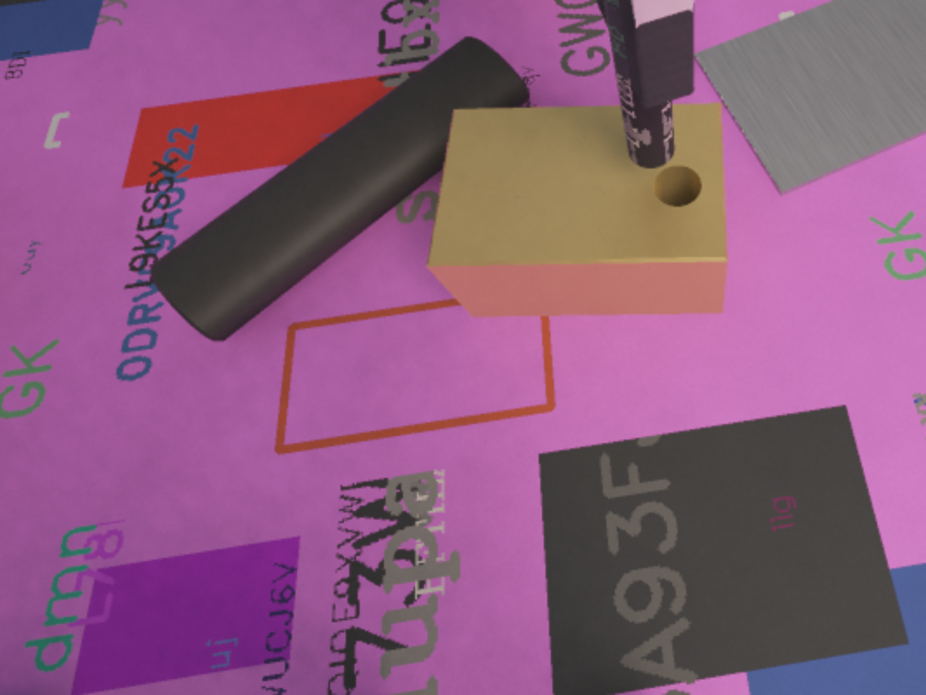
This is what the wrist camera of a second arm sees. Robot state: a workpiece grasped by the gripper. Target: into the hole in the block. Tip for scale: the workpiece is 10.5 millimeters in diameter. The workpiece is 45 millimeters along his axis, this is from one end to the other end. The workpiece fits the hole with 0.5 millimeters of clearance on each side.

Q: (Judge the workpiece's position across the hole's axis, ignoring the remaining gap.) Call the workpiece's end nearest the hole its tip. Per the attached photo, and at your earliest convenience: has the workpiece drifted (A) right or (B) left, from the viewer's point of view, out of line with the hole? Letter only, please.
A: B
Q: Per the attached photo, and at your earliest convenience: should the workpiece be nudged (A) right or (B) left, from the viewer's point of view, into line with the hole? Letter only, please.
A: A
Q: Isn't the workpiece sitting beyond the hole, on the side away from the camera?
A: Yes
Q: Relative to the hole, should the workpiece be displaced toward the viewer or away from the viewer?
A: Toward the viewer
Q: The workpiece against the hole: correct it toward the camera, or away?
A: toward the camera
